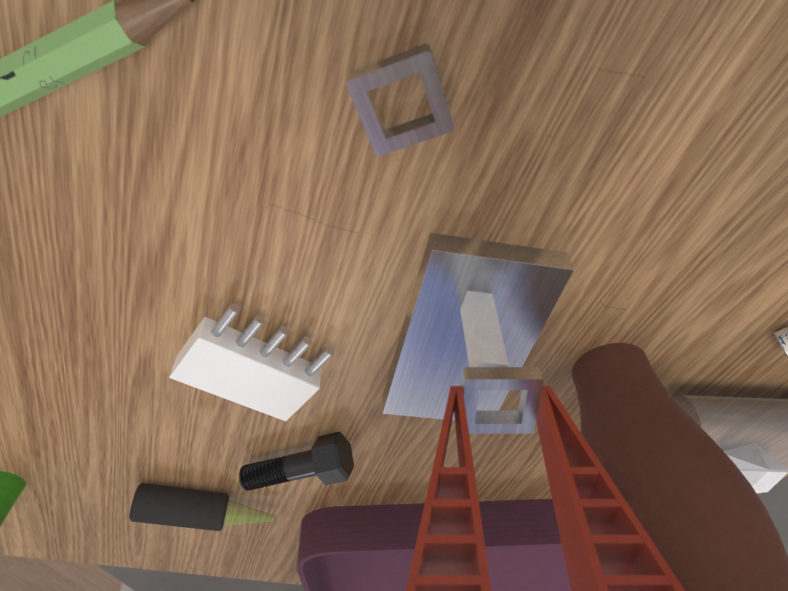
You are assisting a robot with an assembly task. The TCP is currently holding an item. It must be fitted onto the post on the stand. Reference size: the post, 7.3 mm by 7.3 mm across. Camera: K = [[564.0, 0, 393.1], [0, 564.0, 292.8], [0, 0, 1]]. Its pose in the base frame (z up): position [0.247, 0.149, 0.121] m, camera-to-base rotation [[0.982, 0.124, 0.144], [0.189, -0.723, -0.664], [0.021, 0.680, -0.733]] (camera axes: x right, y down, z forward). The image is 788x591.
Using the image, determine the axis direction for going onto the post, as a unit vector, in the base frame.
[0.00, 0.00, -1.00]

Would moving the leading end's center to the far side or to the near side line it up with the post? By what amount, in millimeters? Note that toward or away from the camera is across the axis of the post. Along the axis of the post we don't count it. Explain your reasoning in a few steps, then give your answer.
Leading end at (497, 394), post at (489, 372)
Gap along the axis ≈ 1.7 mm
Pushed straight on, it lands at (496, 388)
Its miss has a component of 16.8 px to the far side
Scale that way ≈ 2.47 px/mm
Offset = 16.8 / 2.47 = 6.8 mm
=> 6.8 mm to the near side

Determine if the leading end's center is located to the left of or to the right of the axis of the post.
Right

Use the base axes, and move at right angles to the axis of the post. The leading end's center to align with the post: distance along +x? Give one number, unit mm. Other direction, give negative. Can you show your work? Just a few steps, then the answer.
Move right ≈ -1.0 mm, along [0.91, 0.41, 0.00]
Move to the far side ≈ -6.8 mm, along [0.41, -0.91, 0.00]
x: -1.0 × 0.91 + -6.8 × 0.41 = -3.7 mm
=> -3.7

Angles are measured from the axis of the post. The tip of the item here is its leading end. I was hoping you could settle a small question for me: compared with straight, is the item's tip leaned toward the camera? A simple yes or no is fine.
No

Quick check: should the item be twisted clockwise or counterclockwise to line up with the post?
clockwise

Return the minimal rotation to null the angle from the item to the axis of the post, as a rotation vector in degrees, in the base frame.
[8, 3, 0]

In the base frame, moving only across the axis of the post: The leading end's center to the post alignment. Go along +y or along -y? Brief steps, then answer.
Move right ≈ -1.0 mm, along [0.91, 0.41, 0.00]
Move to the far side ≈ -6.8 mm, along [0.41, -0.91, 0.00]
y: -1.0 × 0.41 + -6.8 × -0.91 = 5.8 mm
=> +y

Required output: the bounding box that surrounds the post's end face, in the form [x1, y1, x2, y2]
[471, 361, 508, 383]

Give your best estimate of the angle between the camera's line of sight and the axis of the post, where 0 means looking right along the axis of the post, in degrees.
52

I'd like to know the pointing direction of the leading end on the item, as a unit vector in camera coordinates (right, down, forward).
[0.00, -0.56, 0.83]
